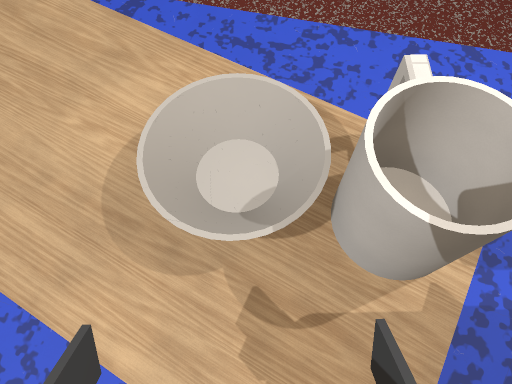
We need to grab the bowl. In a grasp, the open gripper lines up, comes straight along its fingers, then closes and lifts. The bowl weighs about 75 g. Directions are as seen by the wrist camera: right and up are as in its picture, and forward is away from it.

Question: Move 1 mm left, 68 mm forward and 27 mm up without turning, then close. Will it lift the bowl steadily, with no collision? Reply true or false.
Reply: false

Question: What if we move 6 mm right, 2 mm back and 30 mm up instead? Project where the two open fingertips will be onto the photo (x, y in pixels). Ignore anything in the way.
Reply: (113, 263) and (393, 257)

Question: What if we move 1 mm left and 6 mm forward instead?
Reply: (101, 341) and (364, 335)

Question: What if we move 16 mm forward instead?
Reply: (114, 330) and (359, 325)

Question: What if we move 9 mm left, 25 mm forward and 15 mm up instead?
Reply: (101, 287) and (331, 282)
